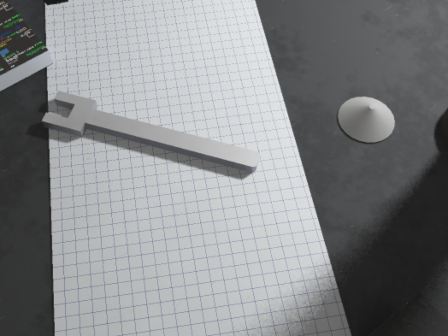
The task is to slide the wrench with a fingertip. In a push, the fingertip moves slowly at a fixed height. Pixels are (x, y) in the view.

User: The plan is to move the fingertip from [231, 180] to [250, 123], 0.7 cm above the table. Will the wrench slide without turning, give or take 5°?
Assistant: No

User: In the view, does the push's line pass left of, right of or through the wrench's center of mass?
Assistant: Right of it

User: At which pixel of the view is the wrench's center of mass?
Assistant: [142, 132]

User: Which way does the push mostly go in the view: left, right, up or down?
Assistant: up
